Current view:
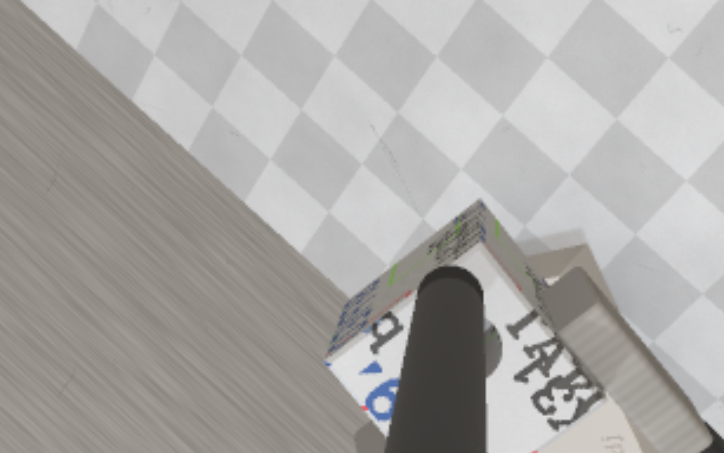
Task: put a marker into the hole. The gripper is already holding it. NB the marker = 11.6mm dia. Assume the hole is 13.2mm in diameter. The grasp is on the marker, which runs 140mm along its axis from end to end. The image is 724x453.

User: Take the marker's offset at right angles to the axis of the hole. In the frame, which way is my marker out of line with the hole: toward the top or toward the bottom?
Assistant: top

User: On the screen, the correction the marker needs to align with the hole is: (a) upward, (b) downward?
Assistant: (b) downward

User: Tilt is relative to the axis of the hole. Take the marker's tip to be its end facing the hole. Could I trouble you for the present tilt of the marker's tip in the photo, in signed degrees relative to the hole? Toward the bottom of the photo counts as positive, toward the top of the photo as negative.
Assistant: +3°

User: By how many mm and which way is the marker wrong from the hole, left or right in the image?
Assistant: 2.6 mm left

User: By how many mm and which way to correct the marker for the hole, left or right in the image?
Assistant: 2.6 mm right
